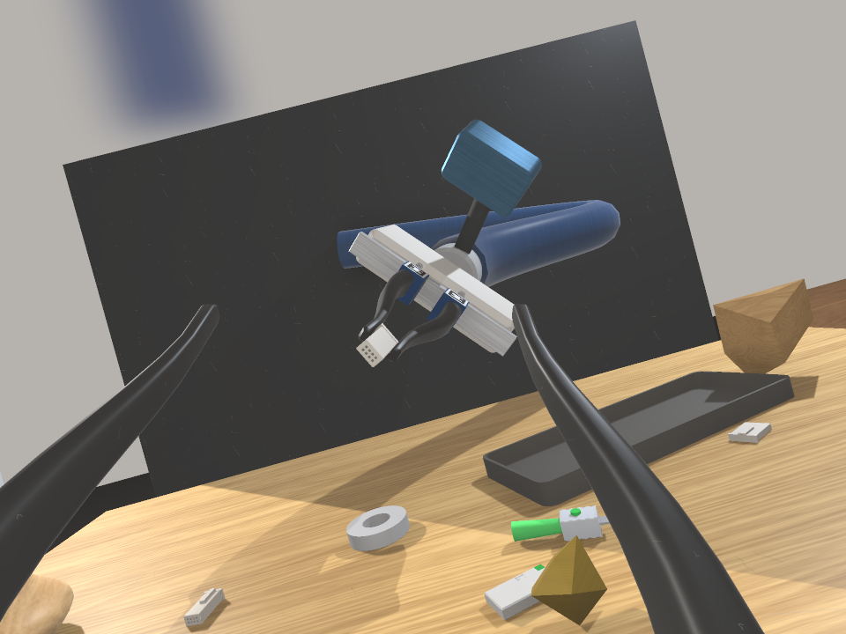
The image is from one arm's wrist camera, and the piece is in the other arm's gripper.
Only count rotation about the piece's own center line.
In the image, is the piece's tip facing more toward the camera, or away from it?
Toward
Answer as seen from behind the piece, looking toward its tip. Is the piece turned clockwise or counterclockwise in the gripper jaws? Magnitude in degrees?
15 deg counterclockwise
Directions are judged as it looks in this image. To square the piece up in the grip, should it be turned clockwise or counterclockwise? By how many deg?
15 deg counterclockwise
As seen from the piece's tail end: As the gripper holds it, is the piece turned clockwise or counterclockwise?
Counterclockwise
